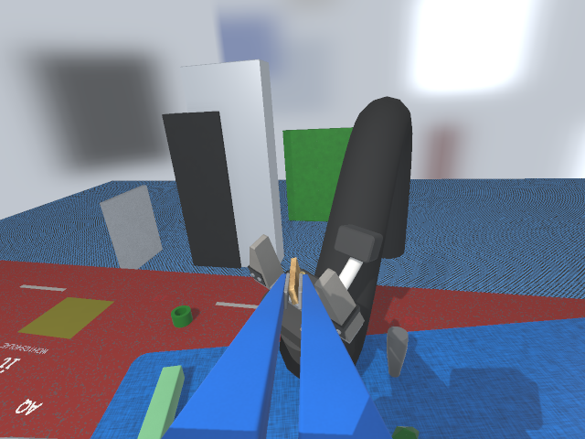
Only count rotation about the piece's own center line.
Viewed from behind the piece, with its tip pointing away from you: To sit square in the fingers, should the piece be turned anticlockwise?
no
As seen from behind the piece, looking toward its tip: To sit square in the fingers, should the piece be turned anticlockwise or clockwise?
clockwise
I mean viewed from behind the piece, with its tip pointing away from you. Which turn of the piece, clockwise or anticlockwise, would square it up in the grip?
clockwise
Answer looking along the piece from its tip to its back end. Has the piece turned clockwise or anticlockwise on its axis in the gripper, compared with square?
clockwise
